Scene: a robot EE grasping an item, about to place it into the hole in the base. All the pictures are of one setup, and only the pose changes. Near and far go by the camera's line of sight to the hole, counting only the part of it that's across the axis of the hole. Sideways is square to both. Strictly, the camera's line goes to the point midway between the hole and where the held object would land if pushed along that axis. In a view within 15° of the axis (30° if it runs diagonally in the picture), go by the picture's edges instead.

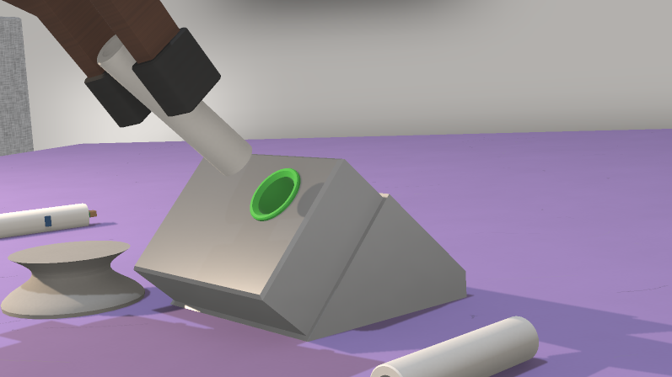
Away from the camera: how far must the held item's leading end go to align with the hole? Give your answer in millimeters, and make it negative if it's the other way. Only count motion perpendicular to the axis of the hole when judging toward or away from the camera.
0.0
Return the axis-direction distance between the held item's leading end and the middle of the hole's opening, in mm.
16.7 mm

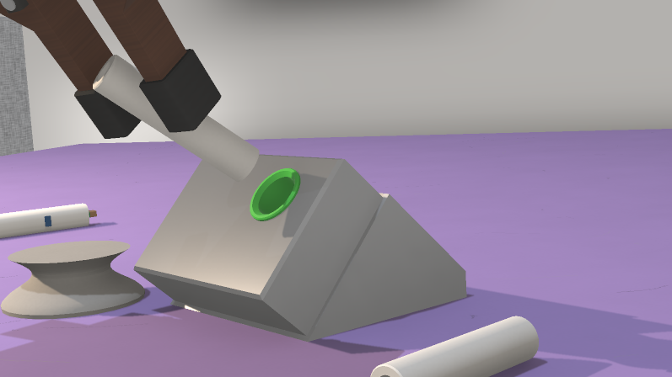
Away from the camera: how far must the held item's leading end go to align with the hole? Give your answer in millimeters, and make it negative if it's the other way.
-4.8
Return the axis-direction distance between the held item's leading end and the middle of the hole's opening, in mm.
10.2 mm

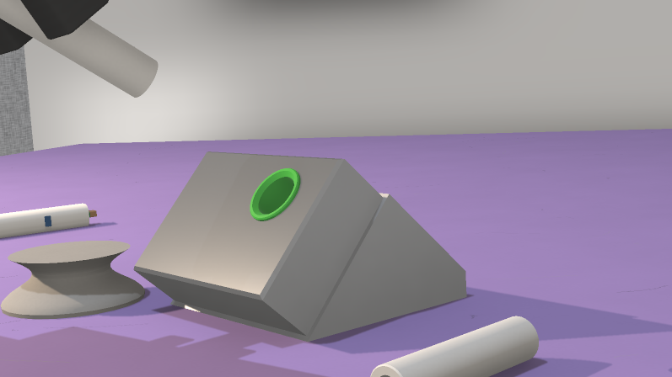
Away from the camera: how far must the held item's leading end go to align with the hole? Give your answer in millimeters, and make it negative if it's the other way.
-0.8
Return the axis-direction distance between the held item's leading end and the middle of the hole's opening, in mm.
53.7 mm

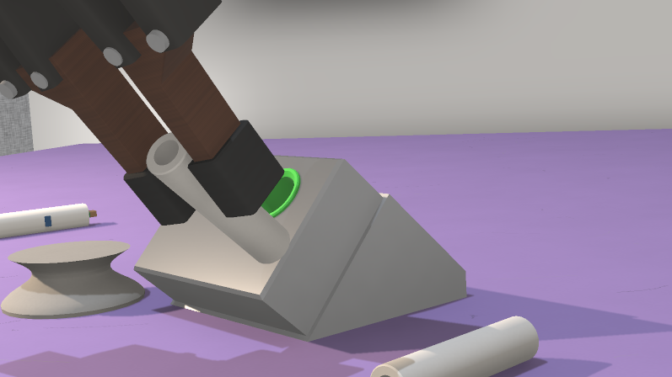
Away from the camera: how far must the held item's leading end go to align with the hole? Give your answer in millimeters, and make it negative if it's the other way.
28.6
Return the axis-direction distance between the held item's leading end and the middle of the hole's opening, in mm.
7.2 mm

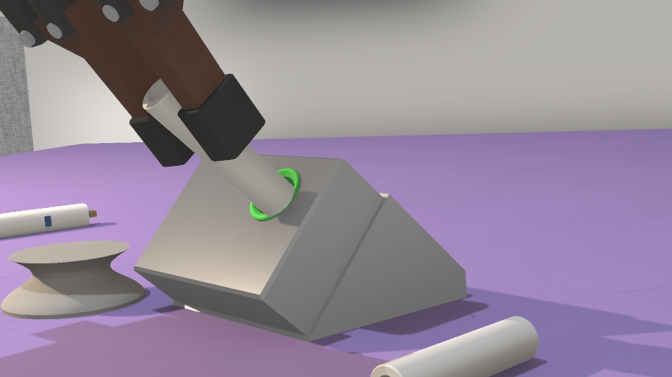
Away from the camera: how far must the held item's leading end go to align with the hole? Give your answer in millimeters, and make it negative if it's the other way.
8.7
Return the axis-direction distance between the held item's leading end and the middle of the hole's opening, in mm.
2.5 mm

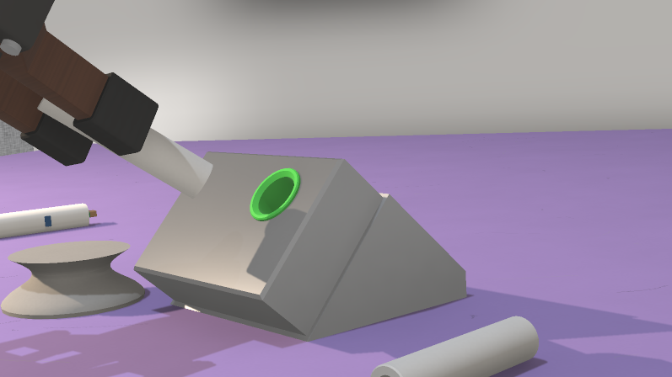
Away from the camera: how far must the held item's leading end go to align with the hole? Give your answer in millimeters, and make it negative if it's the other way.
-4.0
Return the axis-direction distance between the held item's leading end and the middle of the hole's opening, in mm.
18.2 mm

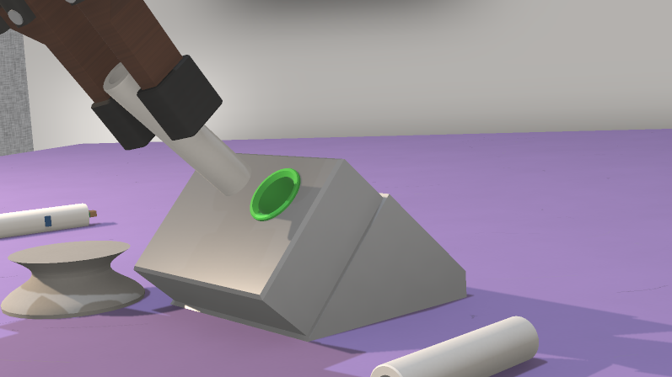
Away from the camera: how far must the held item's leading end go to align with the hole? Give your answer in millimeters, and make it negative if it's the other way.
-7.5
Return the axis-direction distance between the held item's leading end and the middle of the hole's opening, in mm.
8.0 mm

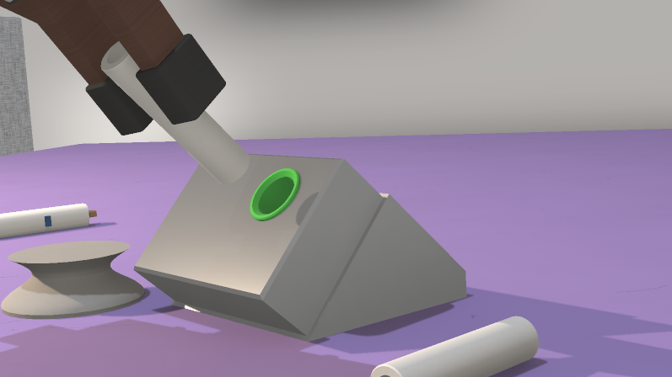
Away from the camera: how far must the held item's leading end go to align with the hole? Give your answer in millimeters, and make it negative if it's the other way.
2.2
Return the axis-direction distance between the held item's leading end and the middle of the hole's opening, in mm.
16.8 mm
